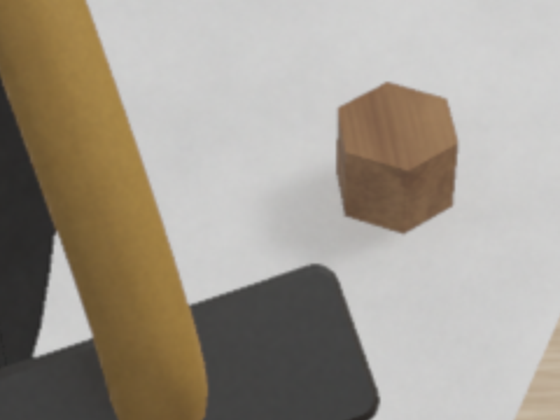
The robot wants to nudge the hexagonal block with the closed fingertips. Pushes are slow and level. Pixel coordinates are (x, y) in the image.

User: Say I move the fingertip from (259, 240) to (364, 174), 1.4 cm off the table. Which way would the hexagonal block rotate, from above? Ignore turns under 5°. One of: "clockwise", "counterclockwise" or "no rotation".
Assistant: no rotation

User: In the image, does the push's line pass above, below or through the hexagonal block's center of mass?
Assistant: Through it

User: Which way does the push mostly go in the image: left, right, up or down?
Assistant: right
